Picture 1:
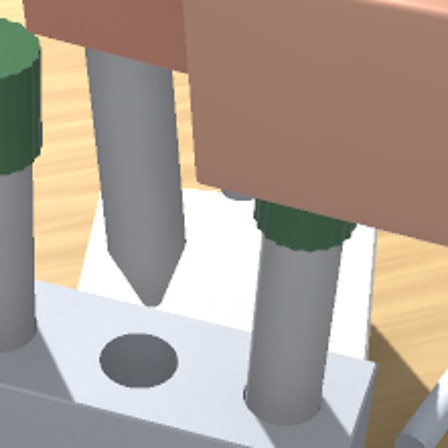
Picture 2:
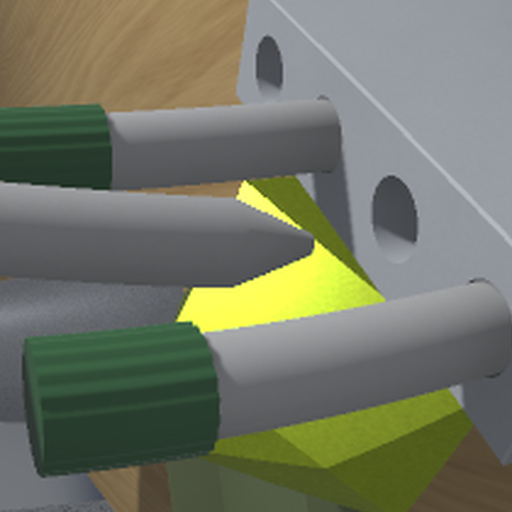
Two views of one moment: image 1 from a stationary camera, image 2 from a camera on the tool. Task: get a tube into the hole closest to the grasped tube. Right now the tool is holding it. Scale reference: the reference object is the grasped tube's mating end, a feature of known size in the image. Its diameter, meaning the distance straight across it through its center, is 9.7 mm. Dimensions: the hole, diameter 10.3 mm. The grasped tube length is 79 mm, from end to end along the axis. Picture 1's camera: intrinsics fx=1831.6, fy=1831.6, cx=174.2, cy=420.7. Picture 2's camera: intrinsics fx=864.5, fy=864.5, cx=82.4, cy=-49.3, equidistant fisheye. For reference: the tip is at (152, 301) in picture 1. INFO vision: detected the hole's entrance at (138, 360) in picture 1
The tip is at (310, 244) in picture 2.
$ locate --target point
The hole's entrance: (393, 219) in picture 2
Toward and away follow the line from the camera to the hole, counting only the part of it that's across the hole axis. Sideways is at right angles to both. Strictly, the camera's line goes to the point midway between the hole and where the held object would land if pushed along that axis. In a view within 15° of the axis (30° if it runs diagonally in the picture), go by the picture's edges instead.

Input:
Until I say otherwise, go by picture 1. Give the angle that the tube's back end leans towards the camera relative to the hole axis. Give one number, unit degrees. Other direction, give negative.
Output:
-6.3
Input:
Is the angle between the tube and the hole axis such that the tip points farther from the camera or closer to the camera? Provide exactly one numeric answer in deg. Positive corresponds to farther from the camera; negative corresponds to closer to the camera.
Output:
-6.3
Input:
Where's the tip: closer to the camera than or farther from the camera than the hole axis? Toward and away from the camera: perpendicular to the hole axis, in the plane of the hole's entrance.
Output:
Closer
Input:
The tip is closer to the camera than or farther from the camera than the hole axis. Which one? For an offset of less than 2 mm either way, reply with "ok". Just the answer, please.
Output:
ok
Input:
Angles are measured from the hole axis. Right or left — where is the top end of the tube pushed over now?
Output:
It is pushed over to the left.
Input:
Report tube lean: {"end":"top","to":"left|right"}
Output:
{"end":"top","to":"left"}
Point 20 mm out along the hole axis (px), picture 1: (143, 244)
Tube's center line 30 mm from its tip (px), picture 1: (131, 91)
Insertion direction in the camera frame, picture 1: [-0.04, 0.69, 0.73]
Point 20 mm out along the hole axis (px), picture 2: (232, 242)
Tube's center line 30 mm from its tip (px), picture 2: (30, 231)
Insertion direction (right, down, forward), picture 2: [0.98, -0.01, 0.20]
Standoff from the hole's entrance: 11.4 mm
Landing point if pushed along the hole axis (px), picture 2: (399, 230)
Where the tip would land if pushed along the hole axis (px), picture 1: (149, 365)
